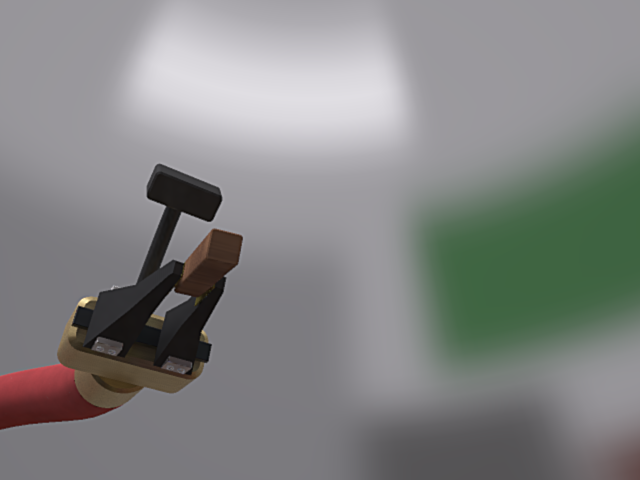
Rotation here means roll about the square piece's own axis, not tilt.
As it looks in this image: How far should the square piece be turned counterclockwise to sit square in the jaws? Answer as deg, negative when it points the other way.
-4

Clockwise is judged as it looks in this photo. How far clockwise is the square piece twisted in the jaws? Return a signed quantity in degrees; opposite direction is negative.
-4

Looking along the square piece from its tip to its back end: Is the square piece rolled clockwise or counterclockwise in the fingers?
counterclockwise

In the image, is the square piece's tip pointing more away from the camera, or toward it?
toward
